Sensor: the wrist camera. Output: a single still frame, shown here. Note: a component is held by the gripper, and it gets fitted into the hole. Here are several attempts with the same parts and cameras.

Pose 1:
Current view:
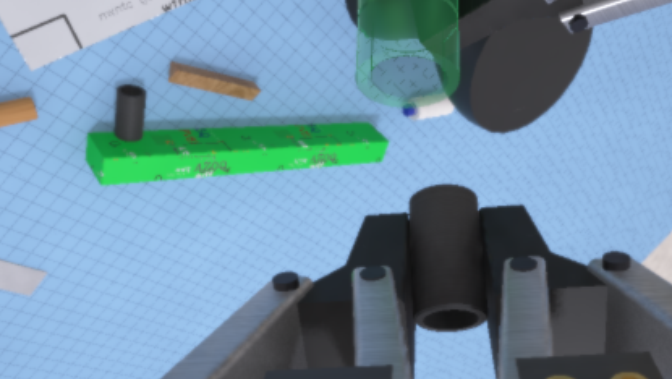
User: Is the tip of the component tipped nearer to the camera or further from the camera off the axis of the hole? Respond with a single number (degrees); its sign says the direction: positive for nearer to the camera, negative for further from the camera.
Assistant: -7

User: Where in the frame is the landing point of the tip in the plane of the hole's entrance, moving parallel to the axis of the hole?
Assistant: x=442, y=94

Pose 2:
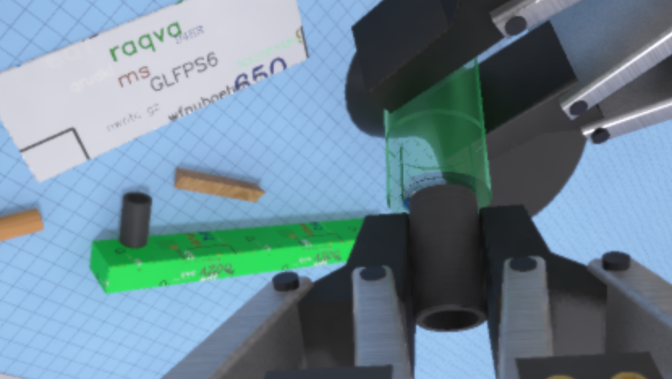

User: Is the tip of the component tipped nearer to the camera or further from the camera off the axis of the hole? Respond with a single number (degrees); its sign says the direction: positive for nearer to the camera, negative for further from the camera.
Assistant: 0

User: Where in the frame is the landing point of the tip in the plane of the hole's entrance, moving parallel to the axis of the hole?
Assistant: x=442, y=191

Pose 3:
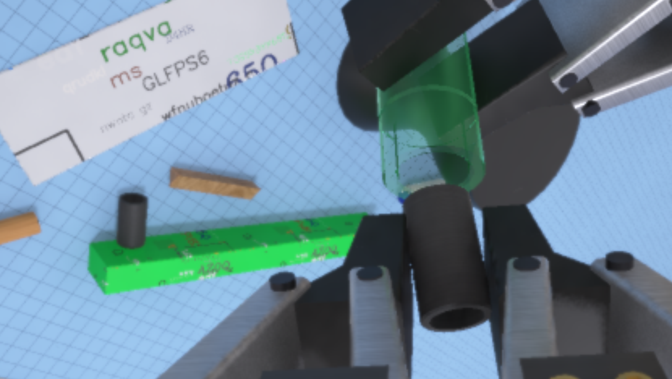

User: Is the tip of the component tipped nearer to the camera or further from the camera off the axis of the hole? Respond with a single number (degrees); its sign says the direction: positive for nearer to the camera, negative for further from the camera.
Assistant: 0

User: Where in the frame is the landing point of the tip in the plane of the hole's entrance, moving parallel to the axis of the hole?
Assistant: x=432, y=169

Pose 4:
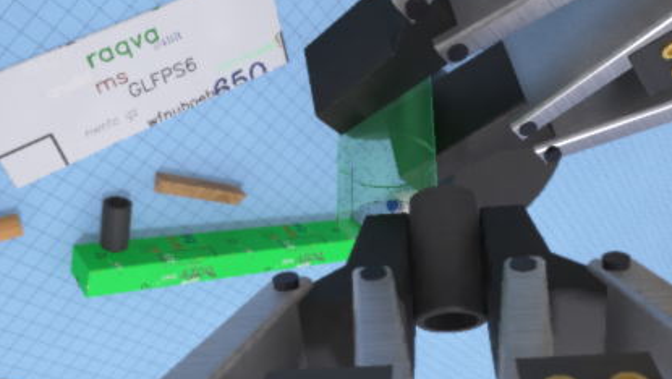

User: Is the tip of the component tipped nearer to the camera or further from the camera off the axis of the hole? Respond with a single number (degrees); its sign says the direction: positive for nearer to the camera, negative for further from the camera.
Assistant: 1

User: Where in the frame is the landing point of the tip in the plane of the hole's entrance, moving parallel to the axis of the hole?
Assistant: x=443, y=201
